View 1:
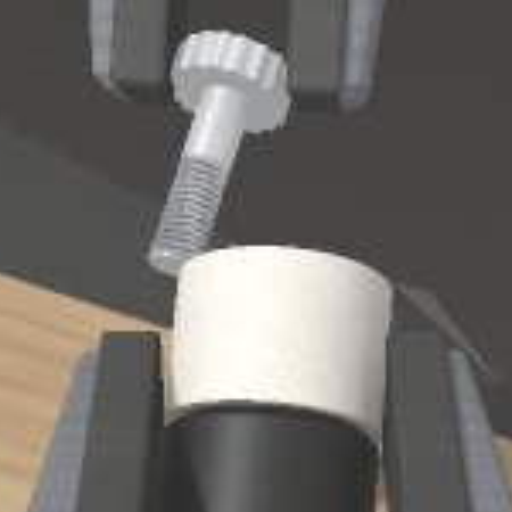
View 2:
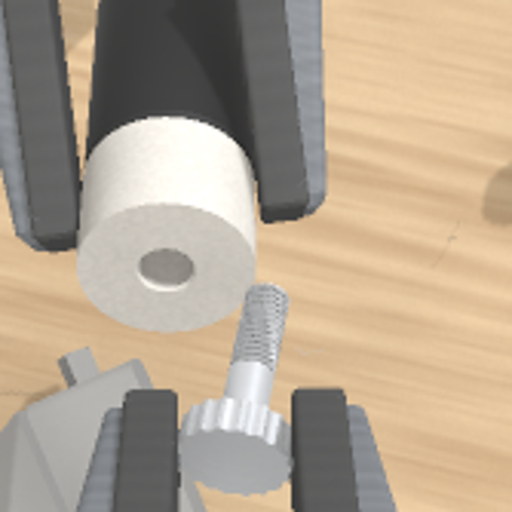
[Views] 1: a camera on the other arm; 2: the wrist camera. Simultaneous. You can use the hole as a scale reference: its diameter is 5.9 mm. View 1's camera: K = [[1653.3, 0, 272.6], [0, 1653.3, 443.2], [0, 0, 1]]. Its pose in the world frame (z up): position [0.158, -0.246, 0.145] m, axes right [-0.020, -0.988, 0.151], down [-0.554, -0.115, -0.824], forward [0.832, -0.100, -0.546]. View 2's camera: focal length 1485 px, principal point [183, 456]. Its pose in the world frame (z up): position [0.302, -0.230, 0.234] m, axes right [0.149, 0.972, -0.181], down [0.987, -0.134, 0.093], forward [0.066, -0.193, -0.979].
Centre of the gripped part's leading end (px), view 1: [172, 266]
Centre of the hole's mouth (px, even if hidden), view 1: [285, 285]
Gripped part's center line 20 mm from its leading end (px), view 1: [231, 84]
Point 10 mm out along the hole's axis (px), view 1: [294, 183]
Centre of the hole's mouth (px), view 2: [166, 270]
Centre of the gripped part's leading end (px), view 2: [267, 296]
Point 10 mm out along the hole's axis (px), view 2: [164, 338]
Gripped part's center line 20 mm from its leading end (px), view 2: [236, 446]
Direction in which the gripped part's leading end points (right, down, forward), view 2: [0.19, -0.82, 0.54]
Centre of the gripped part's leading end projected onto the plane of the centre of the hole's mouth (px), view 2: [267, 283]
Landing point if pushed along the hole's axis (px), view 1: [170, 286]

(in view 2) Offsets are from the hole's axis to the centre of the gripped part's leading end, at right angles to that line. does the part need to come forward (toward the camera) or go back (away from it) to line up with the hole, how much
forward, 2 mm

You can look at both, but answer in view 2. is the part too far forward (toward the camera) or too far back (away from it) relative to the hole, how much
too far back, 2 mm

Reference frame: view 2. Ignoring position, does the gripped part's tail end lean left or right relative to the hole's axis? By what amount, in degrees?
Left, 10°

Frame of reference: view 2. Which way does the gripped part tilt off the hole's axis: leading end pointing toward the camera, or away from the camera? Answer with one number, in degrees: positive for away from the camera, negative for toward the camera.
-5

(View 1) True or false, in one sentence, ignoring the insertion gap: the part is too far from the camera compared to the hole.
True, it is too far from the camera.

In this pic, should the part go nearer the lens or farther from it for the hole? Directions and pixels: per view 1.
Nearer
